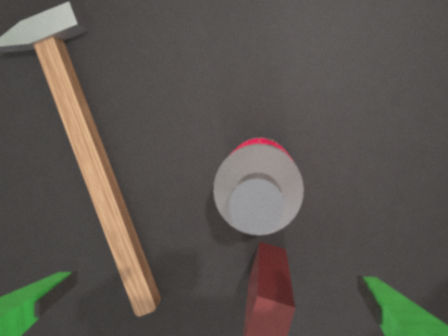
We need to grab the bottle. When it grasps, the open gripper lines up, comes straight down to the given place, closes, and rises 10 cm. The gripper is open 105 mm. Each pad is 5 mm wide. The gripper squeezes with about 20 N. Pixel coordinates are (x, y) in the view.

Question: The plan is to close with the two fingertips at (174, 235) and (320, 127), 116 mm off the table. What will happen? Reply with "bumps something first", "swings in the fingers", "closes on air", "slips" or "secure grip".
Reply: slips
